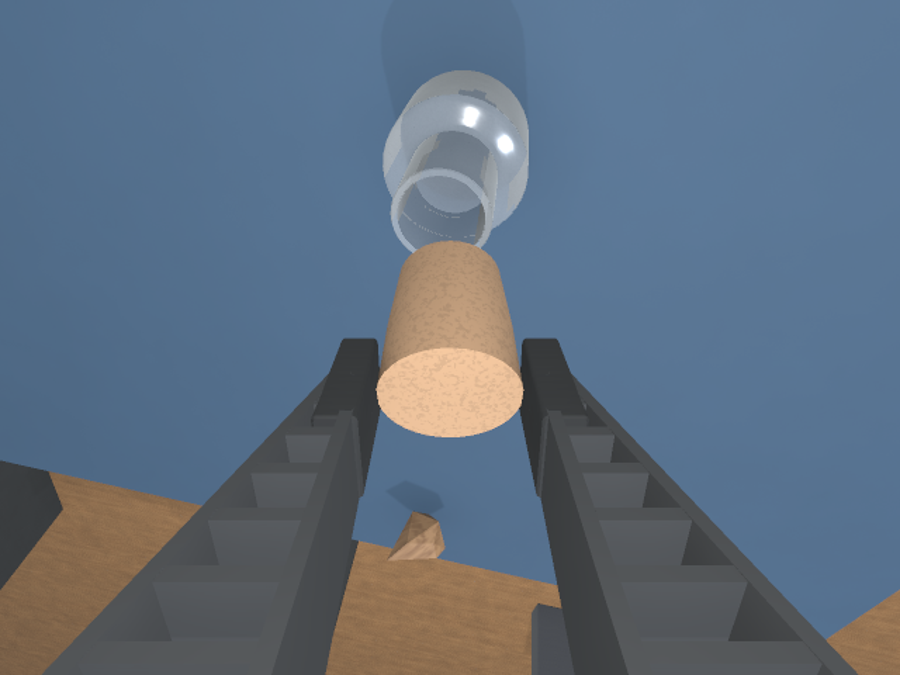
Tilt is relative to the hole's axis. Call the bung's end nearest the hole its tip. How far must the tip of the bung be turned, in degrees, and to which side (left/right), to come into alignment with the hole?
8 degrees, right
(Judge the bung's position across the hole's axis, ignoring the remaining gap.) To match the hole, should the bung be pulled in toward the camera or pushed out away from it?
Pushed out
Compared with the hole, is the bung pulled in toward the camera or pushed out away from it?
Pulled in
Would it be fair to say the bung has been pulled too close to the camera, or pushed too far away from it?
pulled
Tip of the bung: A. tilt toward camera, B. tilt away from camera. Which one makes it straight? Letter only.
B
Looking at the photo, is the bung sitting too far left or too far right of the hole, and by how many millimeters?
Too far right, 7.6 mm
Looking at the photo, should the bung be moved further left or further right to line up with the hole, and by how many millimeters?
Further left, 7.6 mm
